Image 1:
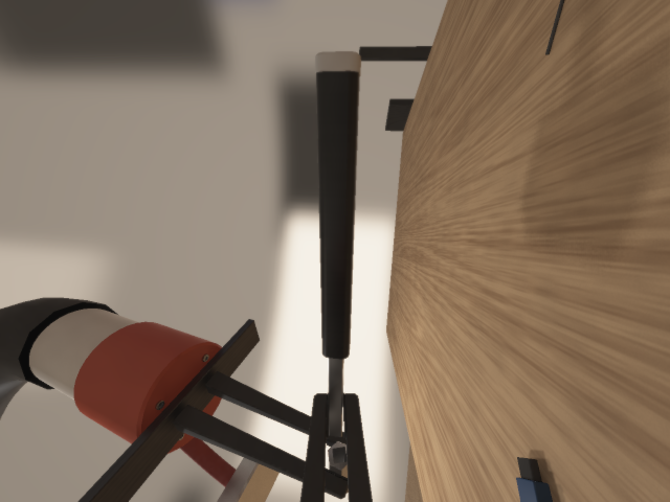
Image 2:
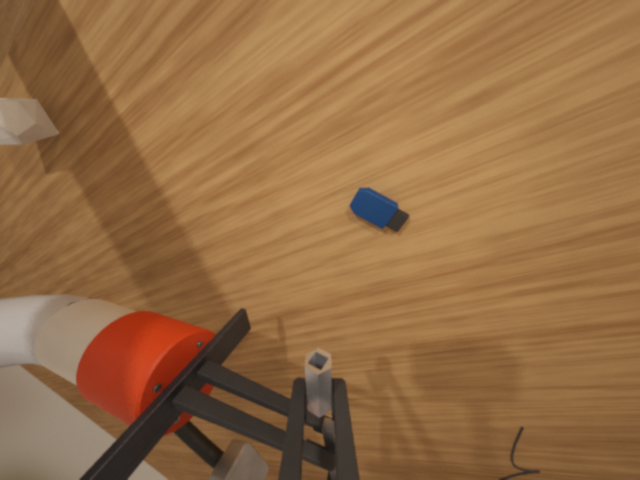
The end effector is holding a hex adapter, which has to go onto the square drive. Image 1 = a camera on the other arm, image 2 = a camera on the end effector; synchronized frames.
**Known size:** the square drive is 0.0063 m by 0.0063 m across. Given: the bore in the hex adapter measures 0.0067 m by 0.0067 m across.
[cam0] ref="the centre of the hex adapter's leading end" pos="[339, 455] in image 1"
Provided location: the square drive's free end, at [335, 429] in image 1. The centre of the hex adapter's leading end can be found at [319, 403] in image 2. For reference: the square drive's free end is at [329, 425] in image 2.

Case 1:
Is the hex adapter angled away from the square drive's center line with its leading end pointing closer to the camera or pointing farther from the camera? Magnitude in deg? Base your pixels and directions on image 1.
closer, 5 degrees

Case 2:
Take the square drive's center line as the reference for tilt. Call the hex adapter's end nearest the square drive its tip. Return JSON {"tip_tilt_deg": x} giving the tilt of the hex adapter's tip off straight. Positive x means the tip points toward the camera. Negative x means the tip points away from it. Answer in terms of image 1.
{"tip_tilt_deg": 5}

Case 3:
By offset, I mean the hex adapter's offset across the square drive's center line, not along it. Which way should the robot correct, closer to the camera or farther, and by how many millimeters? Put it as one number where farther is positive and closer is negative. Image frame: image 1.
+4.5 mm

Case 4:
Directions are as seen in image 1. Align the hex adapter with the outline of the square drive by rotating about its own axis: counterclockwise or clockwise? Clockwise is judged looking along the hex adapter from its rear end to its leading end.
counterclockwise
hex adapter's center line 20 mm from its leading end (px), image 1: [339, 473]
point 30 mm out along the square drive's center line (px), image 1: [335, 465]
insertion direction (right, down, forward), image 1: [0.00, -0.91, -0.41]
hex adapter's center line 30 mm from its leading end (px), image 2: [318, 364]
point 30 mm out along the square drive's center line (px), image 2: [323, 388]
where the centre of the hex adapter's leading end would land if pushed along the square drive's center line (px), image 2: [322, 417]
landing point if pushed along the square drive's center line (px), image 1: [339, 439]

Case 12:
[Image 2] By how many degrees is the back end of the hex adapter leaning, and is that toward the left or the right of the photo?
5°, toward the right.

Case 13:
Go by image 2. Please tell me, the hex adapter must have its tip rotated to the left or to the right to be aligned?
To the right.
